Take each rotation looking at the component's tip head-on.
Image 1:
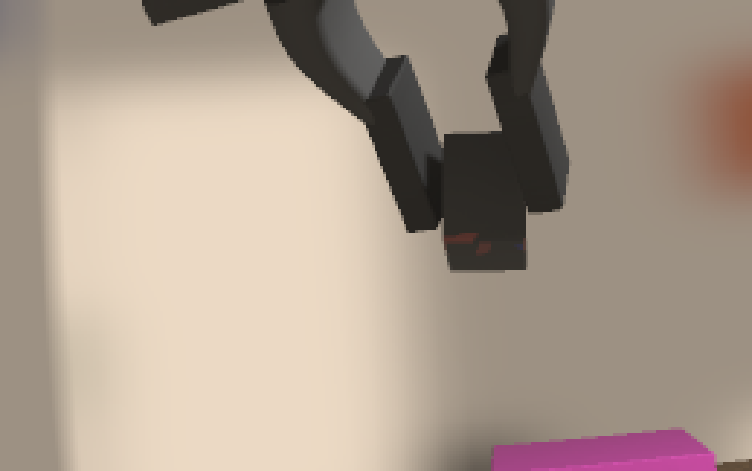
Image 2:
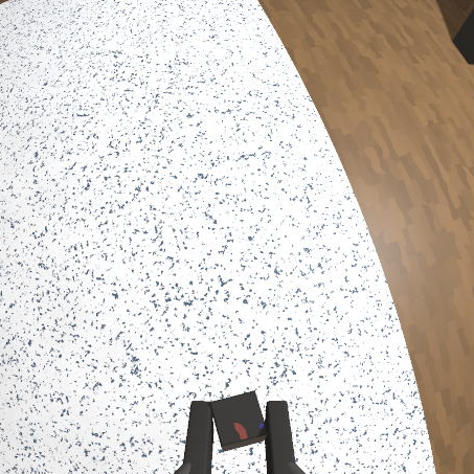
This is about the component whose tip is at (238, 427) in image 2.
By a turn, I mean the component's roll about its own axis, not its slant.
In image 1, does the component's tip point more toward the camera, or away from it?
Toward

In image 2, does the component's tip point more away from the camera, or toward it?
Away

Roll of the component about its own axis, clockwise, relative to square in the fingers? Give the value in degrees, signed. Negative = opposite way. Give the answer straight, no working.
15
